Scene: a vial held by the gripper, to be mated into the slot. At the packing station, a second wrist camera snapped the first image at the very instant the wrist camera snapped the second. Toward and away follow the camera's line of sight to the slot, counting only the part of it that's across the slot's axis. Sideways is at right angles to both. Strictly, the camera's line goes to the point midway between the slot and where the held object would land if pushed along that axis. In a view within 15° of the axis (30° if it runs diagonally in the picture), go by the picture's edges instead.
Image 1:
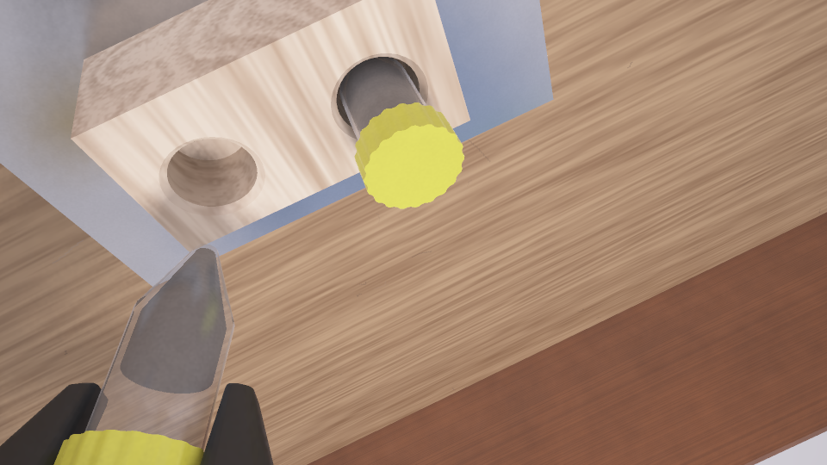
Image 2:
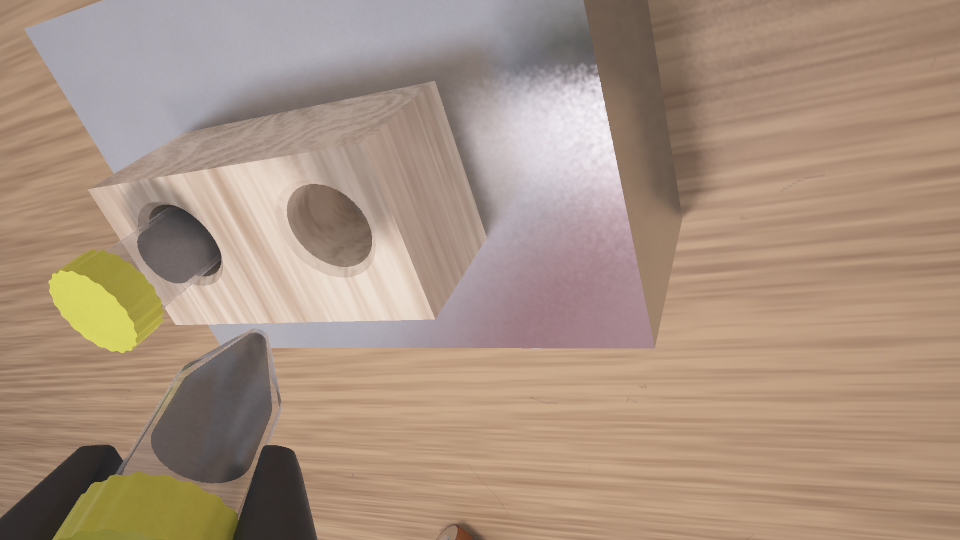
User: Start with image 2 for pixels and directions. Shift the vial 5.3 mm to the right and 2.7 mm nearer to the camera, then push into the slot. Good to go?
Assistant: No. That move goes the wrong way. Swing the vial's tail end 11° to the left and 16° further from the camera, pivoting on its tip. Move the vial 5.3 mm to the left and 2.7 mm nearer to the camera. Then guide it straight in.
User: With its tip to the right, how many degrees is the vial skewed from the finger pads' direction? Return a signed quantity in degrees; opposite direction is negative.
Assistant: 0
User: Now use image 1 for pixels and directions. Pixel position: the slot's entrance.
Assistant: [213, 178]
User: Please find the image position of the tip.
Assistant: [206, 250]
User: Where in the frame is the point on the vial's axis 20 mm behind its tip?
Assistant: [180, 334]
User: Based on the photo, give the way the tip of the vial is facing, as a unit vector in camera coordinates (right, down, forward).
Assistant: [0.01, -0.77, 0.64]
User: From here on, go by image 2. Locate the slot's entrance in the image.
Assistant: [324, 231]
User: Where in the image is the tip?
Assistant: [257, 337]
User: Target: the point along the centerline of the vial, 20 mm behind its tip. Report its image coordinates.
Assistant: [220, 412]
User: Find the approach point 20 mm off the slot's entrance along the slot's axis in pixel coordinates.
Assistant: [273, 282]
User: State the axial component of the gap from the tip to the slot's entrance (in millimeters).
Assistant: 30.4 mm
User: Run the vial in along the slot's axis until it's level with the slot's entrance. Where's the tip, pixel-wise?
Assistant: [336, 253]
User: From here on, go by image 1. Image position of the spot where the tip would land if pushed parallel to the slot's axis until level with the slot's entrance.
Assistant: [199, 163]
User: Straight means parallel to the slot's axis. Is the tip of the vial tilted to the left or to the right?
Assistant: The tip is tilted to the right.
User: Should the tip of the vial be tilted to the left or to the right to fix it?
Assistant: The tip should be tilted to the left.
